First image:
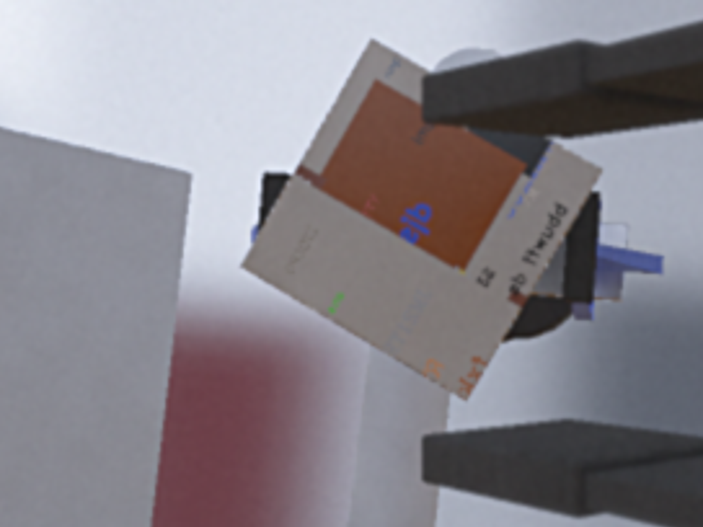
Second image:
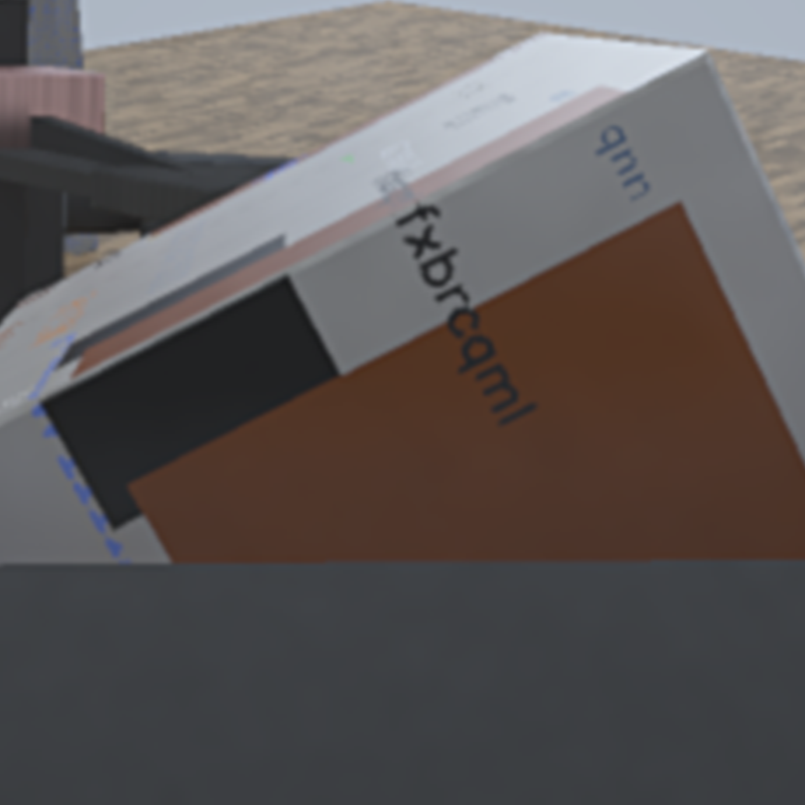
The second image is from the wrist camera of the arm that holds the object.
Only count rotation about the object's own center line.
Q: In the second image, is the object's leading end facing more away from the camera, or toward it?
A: away

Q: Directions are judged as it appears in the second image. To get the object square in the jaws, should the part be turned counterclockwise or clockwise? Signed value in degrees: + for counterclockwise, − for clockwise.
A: -25.9

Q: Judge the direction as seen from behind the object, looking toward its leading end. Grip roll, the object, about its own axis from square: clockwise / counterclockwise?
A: counterclockwise

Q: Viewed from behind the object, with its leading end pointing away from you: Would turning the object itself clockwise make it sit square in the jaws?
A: yes

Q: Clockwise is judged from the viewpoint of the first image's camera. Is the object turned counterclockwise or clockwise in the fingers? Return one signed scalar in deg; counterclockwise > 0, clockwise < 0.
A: -25.9
